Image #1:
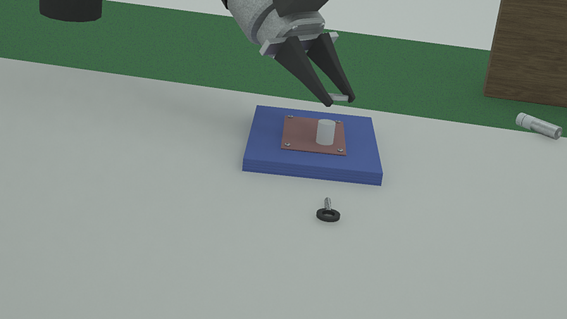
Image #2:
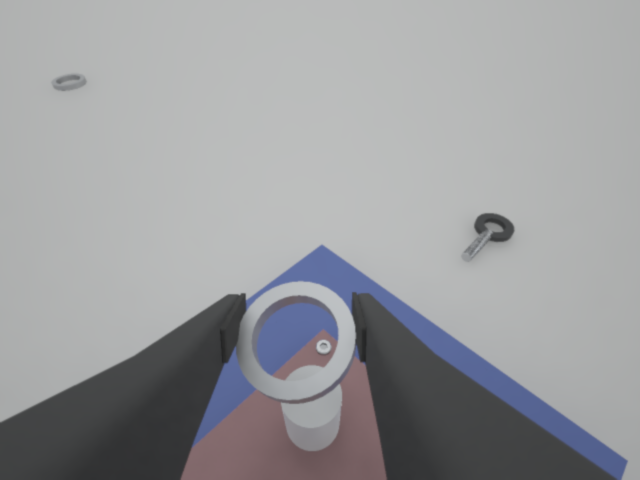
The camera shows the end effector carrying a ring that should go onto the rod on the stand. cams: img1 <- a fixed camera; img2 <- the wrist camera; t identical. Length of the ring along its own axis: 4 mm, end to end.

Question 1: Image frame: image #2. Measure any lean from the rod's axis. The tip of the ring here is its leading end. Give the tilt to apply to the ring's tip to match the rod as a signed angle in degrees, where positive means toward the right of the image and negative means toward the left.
-8°
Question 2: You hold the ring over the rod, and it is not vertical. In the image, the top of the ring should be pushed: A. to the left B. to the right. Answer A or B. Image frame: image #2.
B
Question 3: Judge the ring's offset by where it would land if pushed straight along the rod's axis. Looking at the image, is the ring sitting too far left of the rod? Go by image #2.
Yes
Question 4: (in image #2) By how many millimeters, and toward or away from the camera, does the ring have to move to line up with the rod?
3 mm toward the camera.
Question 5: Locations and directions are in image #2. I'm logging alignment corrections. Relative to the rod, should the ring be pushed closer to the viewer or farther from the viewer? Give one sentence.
It should be pushed closer to the viewer.
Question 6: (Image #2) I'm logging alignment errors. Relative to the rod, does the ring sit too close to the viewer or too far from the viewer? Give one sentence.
It sits too far from the viewer.
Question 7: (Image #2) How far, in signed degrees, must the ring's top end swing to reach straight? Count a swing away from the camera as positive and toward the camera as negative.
+8°
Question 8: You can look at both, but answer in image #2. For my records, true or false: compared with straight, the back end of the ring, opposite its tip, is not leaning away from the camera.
True
